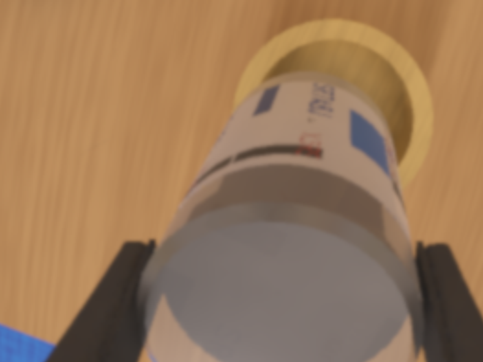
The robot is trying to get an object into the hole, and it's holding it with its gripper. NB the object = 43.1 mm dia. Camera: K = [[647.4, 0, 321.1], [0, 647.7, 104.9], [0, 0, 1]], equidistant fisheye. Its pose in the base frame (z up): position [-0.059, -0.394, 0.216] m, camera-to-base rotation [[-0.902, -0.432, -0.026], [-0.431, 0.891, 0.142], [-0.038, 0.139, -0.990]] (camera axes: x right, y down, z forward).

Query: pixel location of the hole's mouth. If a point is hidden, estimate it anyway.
[332, 121]
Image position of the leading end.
[308, 151]
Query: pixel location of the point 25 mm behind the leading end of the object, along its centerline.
[301, 191]
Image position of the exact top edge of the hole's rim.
[332, 39]
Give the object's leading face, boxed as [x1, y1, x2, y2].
[232, 77, 384, 220]
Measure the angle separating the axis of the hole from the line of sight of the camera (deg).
9.5
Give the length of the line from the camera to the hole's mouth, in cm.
17.8 cm
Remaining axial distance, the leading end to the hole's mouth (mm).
Can't tell exactly when looking along the axis: roughly 6 to 24 mm. A side view would help.
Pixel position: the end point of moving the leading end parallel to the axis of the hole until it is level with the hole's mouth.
[311, 140]
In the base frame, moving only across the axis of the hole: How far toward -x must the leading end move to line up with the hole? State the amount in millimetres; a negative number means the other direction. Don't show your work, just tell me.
2.9
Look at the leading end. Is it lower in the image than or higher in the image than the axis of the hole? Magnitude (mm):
5.6 mm lower
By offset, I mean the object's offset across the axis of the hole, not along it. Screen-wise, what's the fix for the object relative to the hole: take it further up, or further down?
Take it further up on the screen.
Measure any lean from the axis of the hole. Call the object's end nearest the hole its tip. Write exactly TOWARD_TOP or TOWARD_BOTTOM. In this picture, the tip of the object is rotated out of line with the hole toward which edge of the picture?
TOWARD_TOP
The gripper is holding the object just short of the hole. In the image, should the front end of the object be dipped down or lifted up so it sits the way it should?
down
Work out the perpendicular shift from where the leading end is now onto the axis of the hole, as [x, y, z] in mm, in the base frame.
[-2.9, -7.6, 0.0]
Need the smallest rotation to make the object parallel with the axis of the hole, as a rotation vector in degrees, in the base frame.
[7, 3, 0]
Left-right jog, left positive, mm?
-5.9 mm
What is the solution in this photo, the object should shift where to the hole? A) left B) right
B
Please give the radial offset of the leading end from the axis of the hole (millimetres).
8.2
